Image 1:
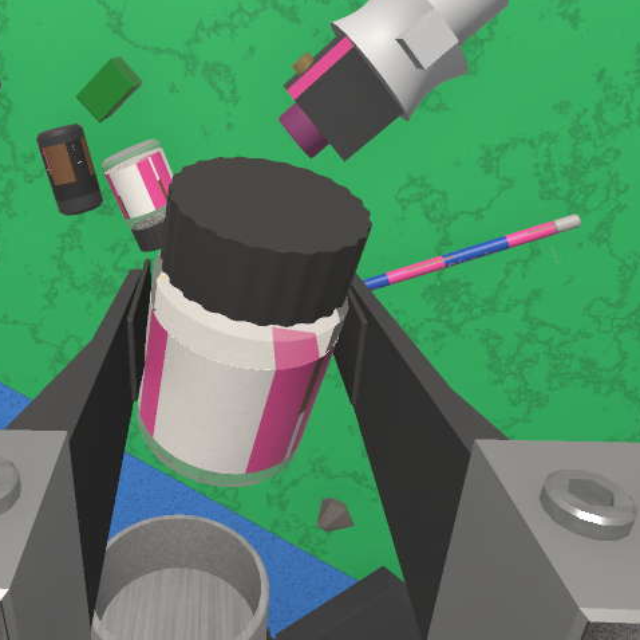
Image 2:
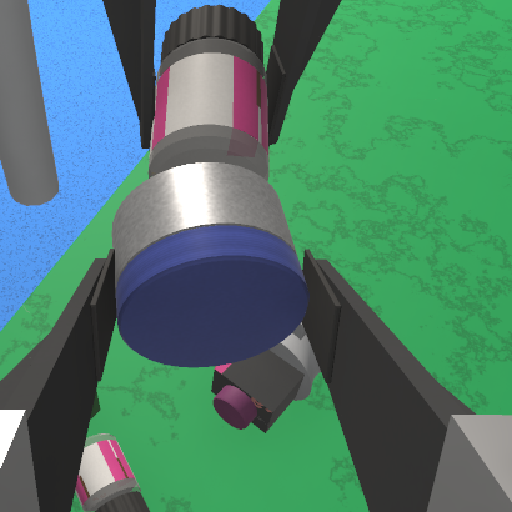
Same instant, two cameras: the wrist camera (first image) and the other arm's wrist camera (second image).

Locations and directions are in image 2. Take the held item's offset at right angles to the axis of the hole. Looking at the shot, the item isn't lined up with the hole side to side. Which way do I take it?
Left

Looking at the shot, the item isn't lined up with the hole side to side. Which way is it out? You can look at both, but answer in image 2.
Right

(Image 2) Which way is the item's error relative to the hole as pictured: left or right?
Right

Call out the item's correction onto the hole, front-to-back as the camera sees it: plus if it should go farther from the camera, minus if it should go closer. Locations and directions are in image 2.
-14 mm

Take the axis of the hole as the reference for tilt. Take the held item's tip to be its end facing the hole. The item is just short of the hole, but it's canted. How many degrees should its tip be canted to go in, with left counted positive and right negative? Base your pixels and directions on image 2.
-11.0°

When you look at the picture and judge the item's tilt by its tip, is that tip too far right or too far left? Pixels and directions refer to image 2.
The tip is too far left.

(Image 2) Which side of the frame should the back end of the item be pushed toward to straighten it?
Left

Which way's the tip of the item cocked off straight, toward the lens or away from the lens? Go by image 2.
Away

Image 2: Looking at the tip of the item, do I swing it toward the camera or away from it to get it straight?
Toward

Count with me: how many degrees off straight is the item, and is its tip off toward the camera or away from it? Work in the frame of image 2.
9.2 degrees, away from the camera.
